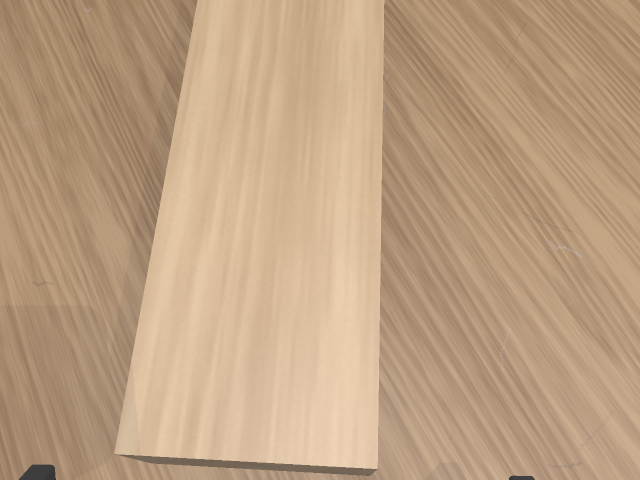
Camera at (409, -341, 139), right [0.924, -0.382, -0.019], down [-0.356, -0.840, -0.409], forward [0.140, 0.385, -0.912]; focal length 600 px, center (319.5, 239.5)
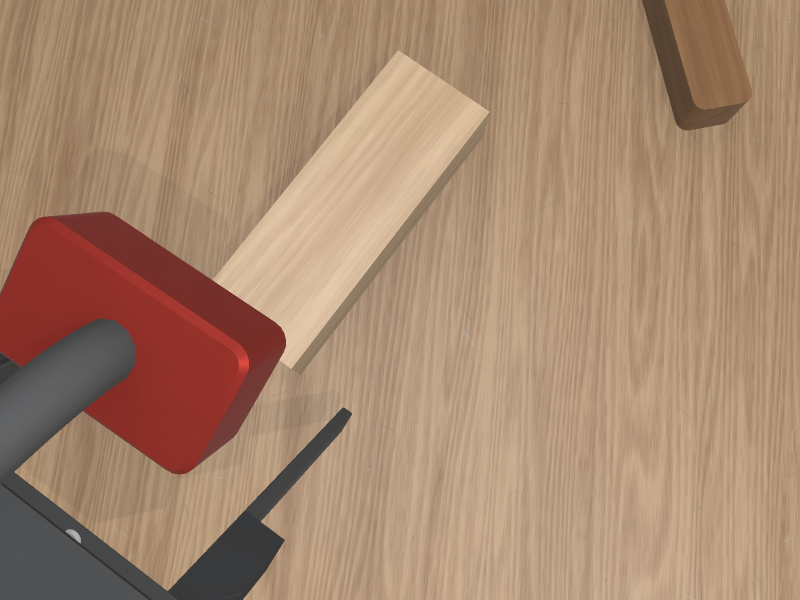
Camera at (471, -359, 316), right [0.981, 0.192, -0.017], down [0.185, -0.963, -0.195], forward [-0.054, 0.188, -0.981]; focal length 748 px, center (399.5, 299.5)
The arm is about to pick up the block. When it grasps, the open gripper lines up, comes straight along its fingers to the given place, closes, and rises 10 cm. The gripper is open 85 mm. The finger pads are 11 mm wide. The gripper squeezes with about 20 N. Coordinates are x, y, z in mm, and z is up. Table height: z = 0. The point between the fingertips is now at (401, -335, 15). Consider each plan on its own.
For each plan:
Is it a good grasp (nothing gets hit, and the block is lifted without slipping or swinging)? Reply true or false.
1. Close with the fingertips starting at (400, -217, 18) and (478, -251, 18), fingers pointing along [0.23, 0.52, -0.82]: true
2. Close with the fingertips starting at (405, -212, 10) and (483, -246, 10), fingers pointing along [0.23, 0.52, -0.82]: true
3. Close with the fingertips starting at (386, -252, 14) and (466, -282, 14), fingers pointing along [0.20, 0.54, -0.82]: true
